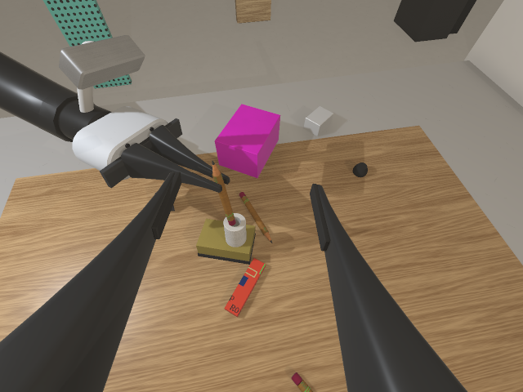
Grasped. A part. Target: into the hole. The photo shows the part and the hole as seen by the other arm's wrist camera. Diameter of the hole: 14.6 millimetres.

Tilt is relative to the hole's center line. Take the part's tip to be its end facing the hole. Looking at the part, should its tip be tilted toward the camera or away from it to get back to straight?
away
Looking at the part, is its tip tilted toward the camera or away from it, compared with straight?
toward
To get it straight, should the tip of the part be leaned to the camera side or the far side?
Lean it 4° to the far side.
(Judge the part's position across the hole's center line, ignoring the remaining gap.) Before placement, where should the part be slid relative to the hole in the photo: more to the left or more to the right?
It should be slid more to the right.
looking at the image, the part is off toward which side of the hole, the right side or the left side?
the left side
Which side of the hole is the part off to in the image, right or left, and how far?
Left, 2.8 mm
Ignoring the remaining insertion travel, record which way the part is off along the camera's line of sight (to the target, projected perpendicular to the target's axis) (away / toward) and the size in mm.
Toward, 3.6 mm
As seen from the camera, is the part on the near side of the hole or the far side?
near
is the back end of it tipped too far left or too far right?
left
